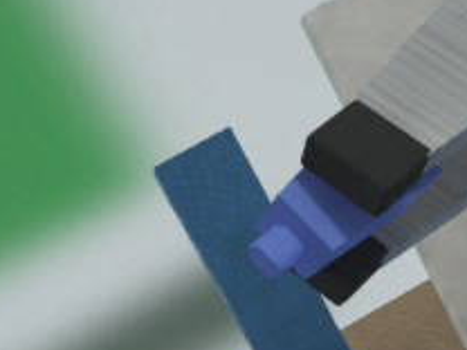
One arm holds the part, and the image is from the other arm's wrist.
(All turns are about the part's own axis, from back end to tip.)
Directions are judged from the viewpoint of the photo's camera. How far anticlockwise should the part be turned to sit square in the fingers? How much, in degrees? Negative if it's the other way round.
15
